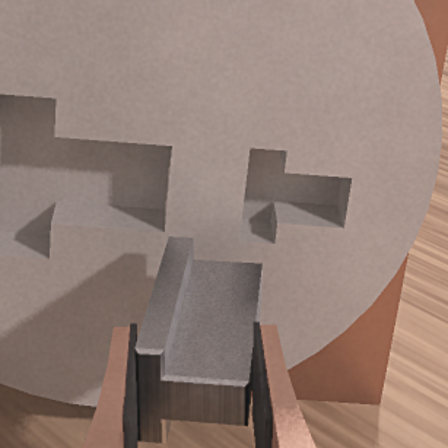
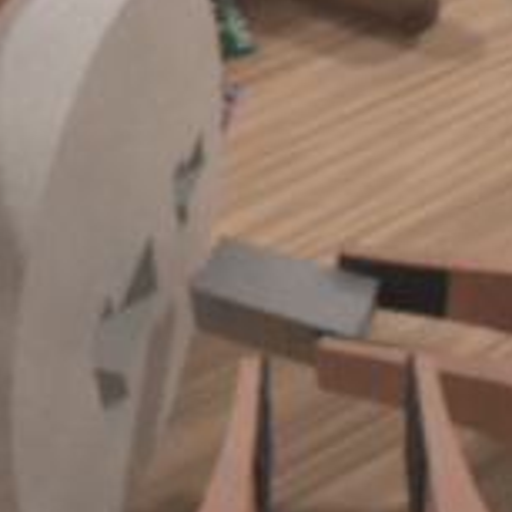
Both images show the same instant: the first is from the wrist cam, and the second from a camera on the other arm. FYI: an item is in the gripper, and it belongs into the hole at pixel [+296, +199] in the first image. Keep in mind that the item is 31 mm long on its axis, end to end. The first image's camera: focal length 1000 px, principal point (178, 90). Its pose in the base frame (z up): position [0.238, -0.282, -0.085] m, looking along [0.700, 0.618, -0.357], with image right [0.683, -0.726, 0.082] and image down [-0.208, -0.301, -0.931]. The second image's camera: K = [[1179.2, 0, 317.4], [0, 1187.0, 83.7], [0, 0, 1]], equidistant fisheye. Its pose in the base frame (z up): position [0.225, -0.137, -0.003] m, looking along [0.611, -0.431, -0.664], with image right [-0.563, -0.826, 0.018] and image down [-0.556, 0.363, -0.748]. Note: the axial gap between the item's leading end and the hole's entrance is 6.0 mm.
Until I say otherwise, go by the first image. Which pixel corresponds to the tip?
(215, 278)
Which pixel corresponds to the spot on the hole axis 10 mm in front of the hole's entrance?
(303, 230)
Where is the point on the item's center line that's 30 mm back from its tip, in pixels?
(192, 398)
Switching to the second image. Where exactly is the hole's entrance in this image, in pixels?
(189, 178)
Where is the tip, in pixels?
(206, 276)
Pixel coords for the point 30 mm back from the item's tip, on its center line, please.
(364, 324)
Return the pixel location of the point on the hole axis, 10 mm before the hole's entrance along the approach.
(243, 188)
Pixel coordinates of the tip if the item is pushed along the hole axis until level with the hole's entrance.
(174, 269)
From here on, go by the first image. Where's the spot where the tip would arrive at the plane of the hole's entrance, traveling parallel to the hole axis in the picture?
(214, 259)
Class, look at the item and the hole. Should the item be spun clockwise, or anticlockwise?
clockwise
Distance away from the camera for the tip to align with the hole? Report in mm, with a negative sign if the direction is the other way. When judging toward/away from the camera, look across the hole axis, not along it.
-9
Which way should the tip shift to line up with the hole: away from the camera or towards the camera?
Towards
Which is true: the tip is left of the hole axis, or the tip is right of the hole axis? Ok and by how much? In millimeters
Left, 14 mm
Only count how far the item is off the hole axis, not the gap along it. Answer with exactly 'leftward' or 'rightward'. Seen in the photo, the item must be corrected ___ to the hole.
rightward
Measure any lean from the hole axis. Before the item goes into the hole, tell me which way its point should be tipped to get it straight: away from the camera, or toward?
Toward
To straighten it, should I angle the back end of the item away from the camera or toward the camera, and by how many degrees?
Away from the camera, 2 degrees
